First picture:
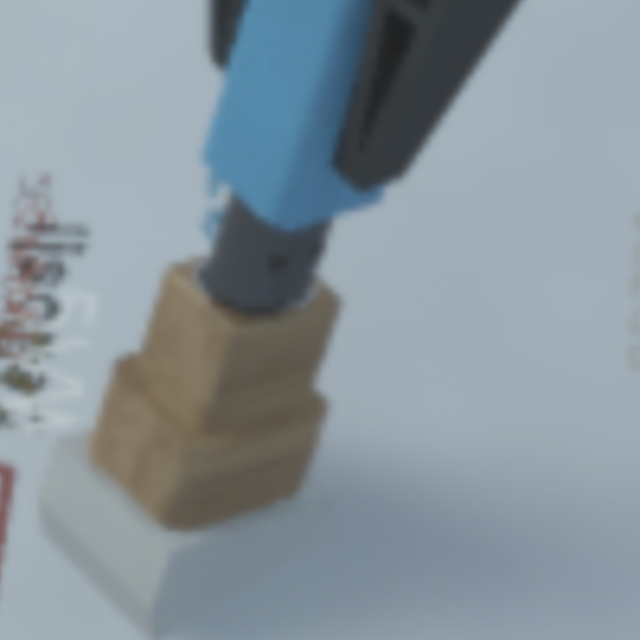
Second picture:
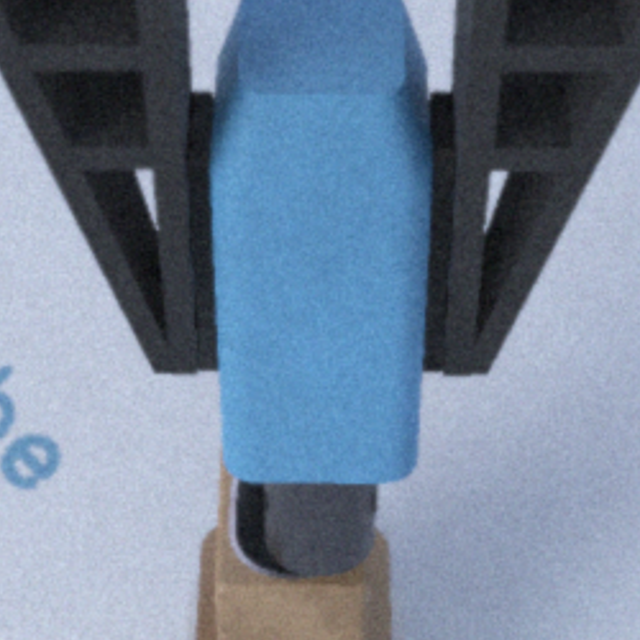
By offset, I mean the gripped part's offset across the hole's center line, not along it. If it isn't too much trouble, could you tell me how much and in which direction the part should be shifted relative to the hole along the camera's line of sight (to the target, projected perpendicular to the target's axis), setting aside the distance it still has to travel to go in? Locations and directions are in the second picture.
2.2 mm away from the camera
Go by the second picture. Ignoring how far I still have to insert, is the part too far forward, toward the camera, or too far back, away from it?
It's too far forward.
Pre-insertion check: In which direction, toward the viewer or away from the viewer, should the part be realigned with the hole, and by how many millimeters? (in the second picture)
Away from the viewer, 2.2 mm
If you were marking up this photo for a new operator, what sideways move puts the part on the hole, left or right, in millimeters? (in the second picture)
Left, 2.0 mm
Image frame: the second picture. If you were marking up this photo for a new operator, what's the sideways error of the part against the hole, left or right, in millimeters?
Right, 2.0 mm
